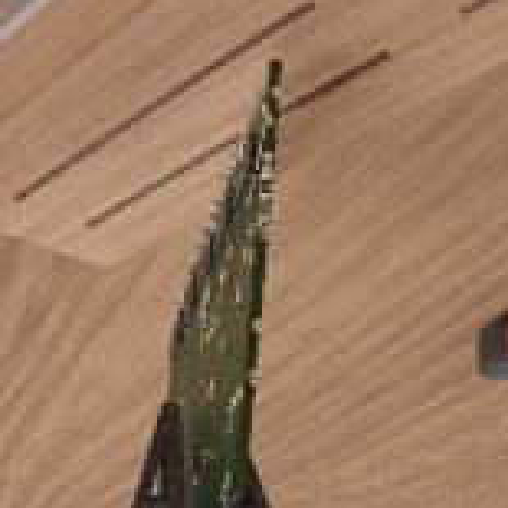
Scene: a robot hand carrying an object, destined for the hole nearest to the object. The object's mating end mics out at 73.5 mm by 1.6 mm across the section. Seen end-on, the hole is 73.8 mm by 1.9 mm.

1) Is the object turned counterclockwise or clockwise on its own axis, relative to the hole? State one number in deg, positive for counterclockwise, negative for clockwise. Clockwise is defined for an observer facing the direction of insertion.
31
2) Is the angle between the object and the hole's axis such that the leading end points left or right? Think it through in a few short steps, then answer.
Leading end at (222, 195)
30 mm back along its center line: (204, 356)
If it were straight, that would be at (225, 362)
The difference has a component of 20.2 px left
At about 6.41 px/mm, that's 20.2 / 6.41 = 3.2 mm
Its tail end leans asin(3.2 / 30) = 6° that way, so its leading end points right
Final answer: Right
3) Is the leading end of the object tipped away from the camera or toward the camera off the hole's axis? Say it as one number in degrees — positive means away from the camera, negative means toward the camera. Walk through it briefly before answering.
If it were straight, the object would be seen about 60° from end-on
It's seen about 57° from end-on
Its tail end leans 60 - 57 = 3° toward the camera, so its leading end points away from the camera
Final answer: 3
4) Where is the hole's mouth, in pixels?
(219, 150)
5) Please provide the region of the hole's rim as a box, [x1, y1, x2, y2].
[89, 56, 386, 225]
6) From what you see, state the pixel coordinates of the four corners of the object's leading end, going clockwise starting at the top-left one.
(268, 64), (279, 66), (189, 289), (181, 288)
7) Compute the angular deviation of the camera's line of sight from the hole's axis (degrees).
58°
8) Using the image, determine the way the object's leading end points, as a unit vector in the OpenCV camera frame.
[0.12, -0.92, 0.37]
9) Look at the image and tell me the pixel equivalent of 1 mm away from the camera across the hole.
3.1
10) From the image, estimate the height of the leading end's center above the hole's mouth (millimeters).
7.7 mm
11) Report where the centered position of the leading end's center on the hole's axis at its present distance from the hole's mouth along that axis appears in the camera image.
(220, 189)
